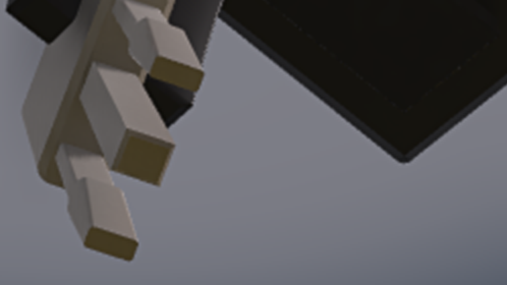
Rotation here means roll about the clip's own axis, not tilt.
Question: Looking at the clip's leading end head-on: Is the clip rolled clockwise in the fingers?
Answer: No
